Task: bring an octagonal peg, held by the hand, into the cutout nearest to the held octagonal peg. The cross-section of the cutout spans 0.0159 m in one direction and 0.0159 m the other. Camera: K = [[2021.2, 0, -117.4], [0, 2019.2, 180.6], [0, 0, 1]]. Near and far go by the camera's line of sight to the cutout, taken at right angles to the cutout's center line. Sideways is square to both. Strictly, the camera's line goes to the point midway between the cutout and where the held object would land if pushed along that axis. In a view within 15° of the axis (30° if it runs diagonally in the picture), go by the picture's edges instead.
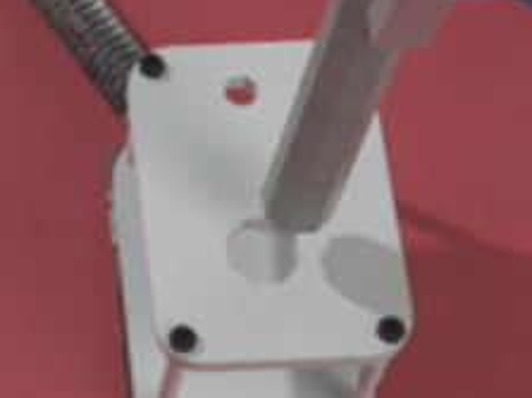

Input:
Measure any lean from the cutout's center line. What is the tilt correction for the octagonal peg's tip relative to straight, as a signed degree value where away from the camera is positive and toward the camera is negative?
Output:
+7°

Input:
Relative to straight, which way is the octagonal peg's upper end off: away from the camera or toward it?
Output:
Its upper end is off away from the camera.

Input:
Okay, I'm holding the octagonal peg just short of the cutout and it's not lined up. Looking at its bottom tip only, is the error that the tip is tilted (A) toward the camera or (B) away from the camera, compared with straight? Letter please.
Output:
A

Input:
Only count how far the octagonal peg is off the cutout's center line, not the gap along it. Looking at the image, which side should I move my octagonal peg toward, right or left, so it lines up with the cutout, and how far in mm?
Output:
Left, 3.6 mm

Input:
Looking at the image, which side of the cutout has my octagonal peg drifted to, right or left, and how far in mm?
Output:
Right, 3.6 mm

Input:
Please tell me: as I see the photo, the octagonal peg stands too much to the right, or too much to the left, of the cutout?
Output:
Too much to the right

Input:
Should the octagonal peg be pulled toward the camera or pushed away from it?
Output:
pulled

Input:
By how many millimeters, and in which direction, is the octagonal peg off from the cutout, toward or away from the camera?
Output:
6.0 mm away from the camera
